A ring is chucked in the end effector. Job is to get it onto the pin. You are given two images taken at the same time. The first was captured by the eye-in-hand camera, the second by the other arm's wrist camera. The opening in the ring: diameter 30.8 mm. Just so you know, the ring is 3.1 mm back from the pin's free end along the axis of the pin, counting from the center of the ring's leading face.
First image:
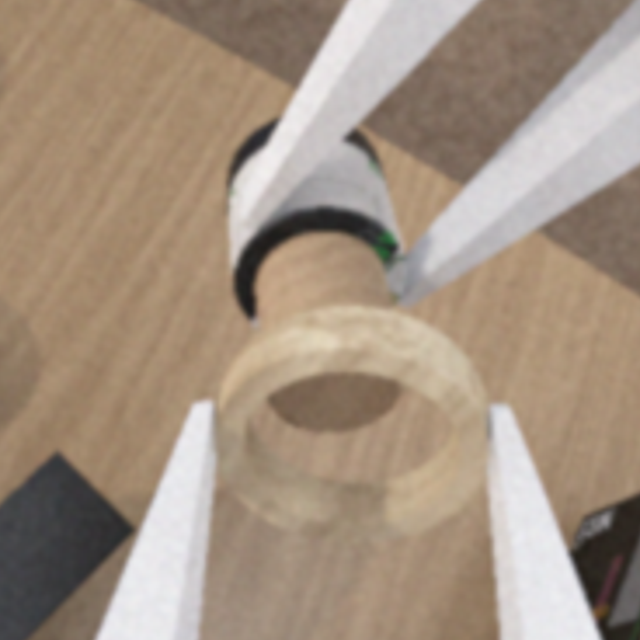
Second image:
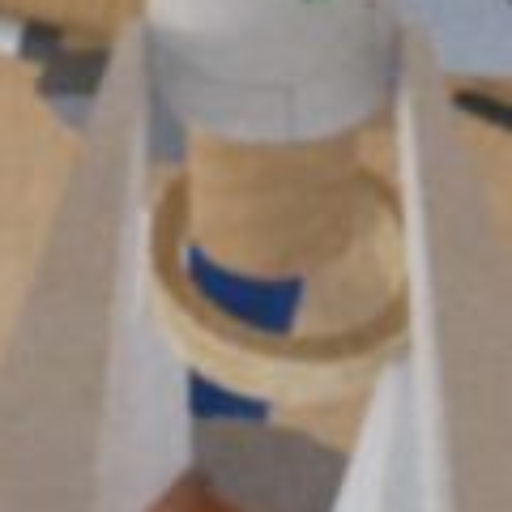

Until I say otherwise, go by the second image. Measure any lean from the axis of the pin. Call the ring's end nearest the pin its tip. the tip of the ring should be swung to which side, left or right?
left
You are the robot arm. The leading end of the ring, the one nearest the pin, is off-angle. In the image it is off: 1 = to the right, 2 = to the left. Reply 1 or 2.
1
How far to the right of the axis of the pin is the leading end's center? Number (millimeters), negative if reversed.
+3
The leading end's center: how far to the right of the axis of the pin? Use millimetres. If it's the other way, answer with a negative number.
+3
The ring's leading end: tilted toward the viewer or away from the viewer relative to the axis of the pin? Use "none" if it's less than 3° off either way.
Toward
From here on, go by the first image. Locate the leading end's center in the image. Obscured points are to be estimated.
[353, 410]
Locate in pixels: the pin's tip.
[336, 388]
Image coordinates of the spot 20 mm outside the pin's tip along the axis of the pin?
[352, 488]
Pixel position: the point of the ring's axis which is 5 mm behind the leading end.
[351, 434]
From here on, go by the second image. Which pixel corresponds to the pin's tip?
[273, 228]
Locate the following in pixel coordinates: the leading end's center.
[293, 244]
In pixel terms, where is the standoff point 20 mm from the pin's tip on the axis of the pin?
[273, 330]
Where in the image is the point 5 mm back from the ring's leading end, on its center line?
[288, 268]
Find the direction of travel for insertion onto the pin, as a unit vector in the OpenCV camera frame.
[0.00, -0.81, -0.59]
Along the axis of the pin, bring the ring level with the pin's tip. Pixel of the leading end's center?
[293, 227]
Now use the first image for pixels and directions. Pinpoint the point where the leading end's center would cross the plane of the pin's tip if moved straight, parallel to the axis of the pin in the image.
[351, 395]
